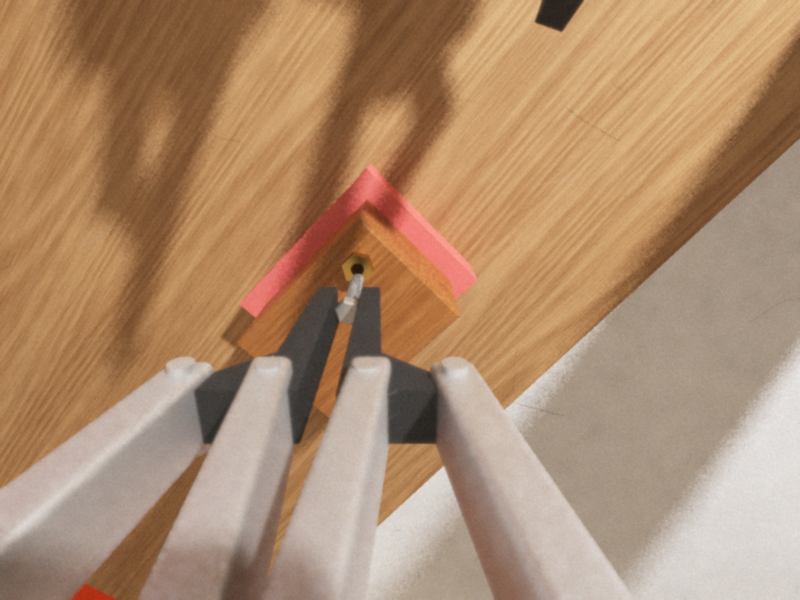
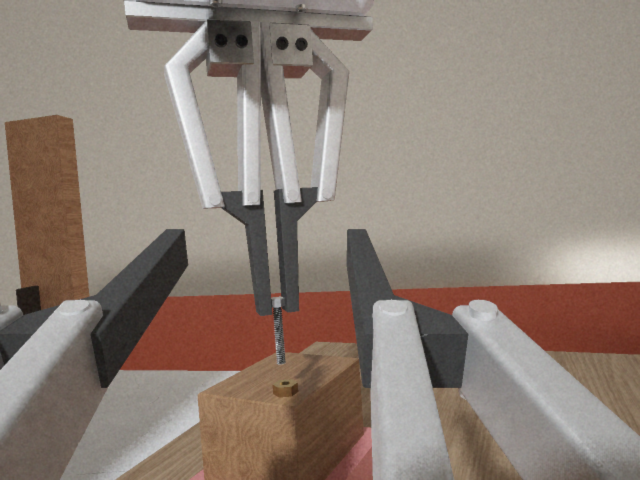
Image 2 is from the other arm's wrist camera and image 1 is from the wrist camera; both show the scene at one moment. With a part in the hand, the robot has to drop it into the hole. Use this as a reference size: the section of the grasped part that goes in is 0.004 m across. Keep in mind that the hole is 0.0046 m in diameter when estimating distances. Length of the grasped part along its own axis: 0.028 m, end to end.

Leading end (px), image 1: (357, 279)
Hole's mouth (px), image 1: (357, 269)
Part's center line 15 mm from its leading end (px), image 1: (352, 295)
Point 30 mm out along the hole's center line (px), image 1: (347, 302)
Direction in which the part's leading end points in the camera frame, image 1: [0.00, -0.35, 0.94]
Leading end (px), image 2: (281, 363)
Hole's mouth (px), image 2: (285, 383)
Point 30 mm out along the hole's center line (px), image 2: (279, 314)
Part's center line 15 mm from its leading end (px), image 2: (278, 328)
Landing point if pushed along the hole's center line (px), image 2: (282, 383)
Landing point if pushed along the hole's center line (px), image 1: (360, 271)
